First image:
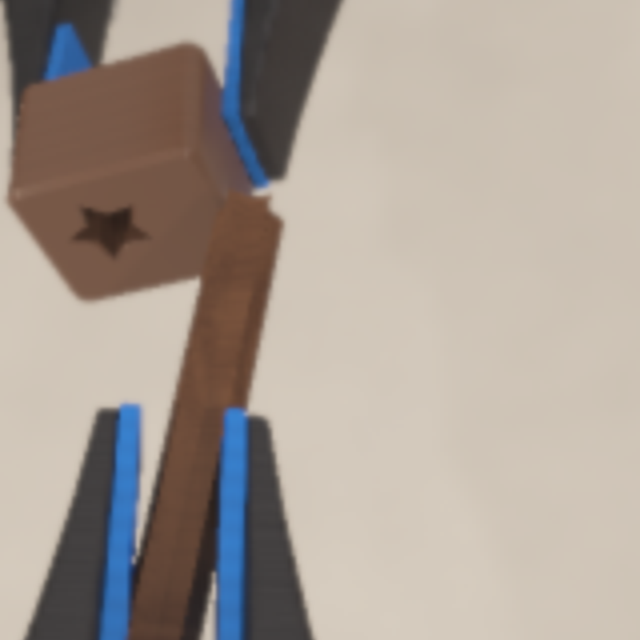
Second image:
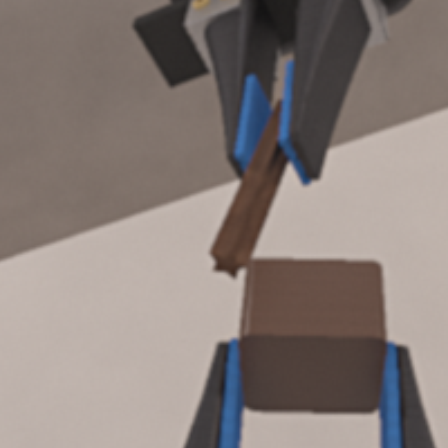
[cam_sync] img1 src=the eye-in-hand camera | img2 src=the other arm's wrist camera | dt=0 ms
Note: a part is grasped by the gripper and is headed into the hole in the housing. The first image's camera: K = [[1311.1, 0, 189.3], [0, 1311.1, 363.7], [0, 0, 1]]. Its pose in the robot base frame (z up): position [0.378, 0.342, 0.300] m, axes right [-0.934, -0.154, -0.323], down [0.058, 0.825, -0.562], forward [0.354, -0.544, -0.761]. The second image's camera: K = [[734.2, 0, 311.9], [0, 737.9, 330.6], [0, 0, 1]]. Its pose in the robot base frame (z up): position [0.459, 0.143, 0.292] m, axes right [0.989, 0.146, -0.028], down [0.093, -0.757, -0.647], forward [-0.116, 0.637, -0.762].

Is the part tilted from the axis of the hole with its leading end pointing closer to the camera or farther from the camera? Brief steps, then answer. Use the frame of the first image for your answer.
If it were straight, the part would be seen about 47° from end-on
It's seen about 53° from end-on
Its rear end leans 53 - 47 = 6° farther from the camera, so its leading end points closer to the camera
=> Closer

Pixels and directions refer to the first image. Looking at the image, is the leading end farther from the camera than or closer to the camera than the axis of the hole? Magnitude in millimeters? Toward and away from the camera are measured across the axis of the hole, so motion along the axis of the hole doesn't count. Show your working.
The first image: leading end at x=251, y=206, hole at x=110, y=231
The second image: leading end at x=226, y=266, hole at x=325, y=293
Let g be the gap along the axis, d the offset away from the first image's camera, and s the offset to the right in the first image
s ≈ 16.8 mm
In the first image it looks -4.5 mm out along the axis: 0.75 g + 0.66 d - 0.04 s = -4.5
In the second image it looks 5.2 mm out along the axis: 0.73 g - 0.63 d - 0.26 s = 5.2
Solving: g = 4.1 mm, d = -10.4 mm
=> 10.4 mm closer

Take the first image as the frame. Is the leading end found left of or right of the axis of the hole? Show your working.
Leading end at x=251, y=206, hole at x=110, y=231
Gap along the axis ≈ 4.1 mm
Pushed straight in, it lands at x=251, y=180
Its miss has a component of 138.1 px right
Scale that way ≈ 8.2 px/mm
Offset = 138.1 / 8.2 = 16.8 mm
=> Right

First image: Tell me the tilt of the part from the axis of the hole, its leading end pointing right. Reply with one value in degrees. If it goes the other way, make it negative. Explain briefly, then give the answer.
Leading end at x=251, y=206
50 mm back along its center line: x=164, y=608
If it were straight, that would be at x=248, y=597
The difference has a component of 81.6 px left
At about 10.35 px/mm, that's 81.6 / 10.35 = 7.9 mm
Its rear end leans asin(7.9 / 50) = 9° that way, so its leading end points right
=> +9

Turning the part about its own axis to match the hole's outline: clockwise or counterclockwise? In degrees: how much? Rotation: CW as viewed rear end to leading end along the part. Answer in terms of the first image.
2° counterclockwise
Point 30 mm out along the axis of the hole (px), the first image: x=92, y=433
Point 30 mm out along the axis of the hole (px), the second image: x=326, y=194
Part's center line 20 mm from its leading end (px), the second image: x=252, y=203
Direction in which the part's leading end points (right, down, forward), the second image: [-0.20, 0.72, -0.66]
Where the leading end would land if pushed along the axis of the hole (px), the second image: x=224, y=281
